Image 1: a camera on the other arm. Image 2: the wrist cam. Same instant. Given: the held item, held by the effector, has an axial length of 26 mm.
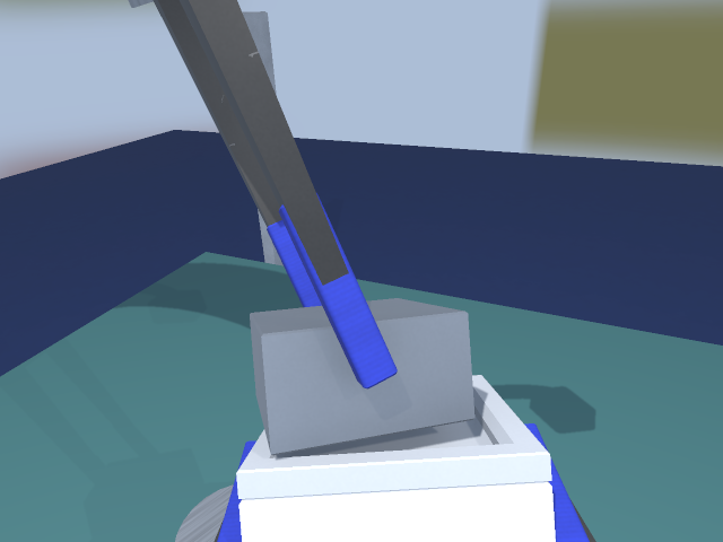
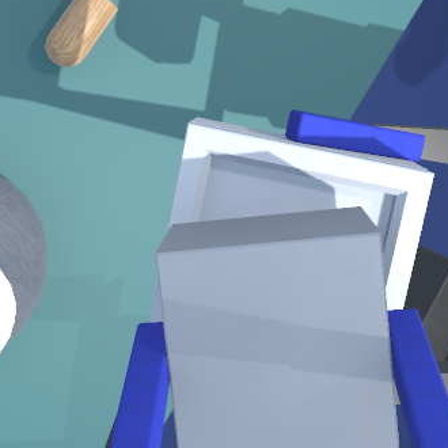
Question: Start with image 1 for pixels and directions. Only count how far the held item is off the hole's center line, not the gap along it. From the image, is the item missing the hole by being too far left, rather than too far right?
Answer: Yes

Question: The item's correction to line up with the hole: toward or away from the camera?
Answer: Toward

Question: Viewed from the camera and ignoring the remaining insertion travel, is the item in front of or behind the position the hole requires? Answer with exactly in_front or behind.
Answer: behind
